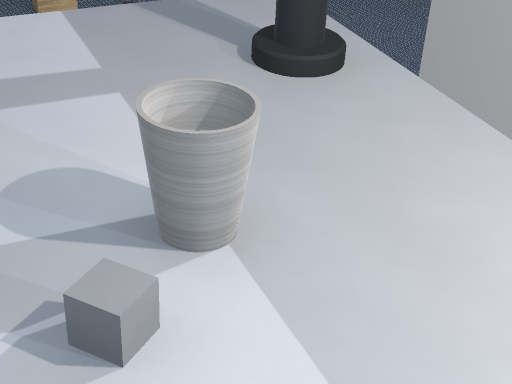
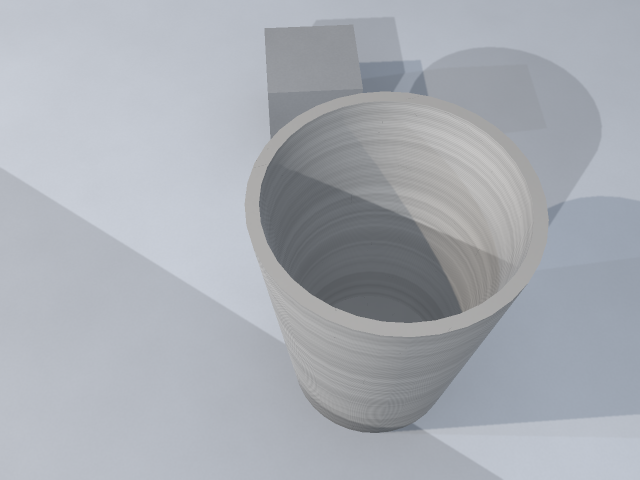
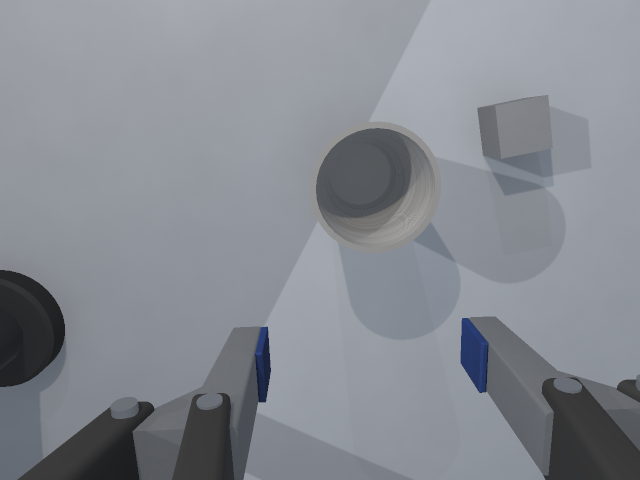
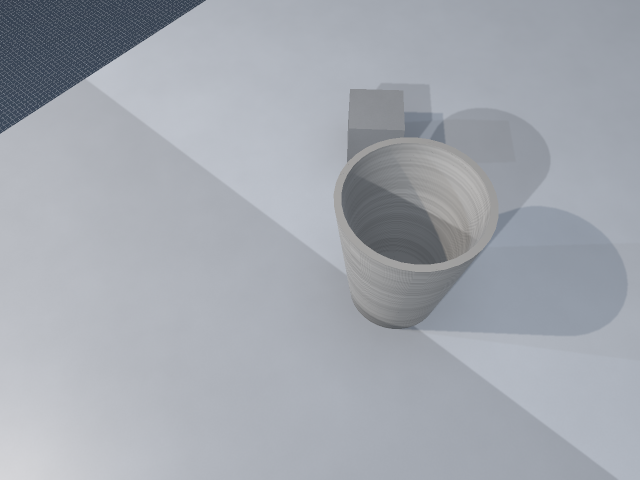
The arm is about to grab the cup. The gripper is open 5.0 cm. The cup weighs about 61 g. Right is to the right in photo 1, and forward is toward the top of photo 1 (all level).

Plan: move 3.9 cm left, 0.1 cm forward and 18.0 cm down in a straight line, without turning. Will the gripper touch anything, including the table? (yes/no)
no
